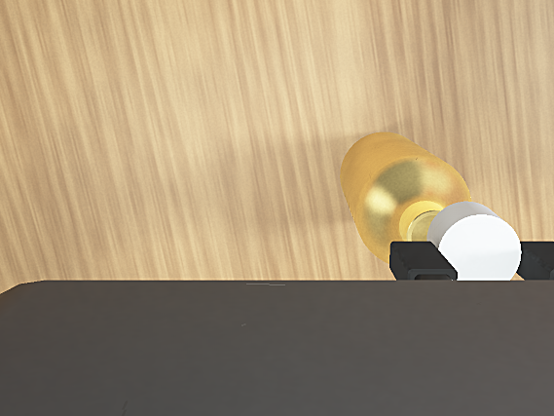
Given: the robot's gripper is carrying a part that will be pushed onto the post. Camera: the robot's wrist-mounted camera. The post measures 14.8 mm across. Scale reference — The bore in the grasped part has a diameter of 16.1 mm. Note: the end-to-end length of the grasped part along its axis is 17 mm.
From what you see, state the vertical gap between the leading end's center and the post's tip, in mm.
10.0
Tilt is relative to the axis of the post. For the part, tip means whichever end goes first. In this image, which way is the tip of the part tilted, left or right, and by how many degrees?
Right, 2 degrees
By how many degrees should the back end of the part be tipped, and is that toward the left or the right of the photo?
2°, toward the right.
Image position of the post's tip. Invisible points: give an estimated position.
[433, 236]
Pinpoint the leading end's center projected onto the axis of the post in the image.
[440, 245]
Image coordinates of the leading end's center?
[464, 237]
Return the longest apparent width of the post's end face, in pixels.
55
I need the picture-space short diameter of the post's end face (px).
51
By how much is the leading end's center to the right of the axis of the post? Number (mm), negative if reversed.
+5.9
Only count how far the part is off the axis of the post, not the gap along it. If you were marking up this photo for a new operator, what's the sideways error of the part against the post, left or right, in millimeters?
Right, 5.9 mm
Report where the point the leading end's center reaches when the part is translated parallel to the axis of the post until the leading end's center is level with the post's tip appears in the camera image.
[455, 229]
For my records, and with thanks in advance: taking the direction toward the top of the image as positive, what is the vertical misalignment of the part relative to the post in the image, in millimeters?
+2.1 mm
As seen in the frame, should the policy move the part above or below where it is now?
Below
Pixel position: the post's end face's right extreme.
[460, 236]
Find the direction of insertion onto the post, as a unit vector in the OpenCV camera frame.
[0.02, -0.25, 0.97]
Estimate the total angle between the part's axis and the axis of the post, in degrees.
2
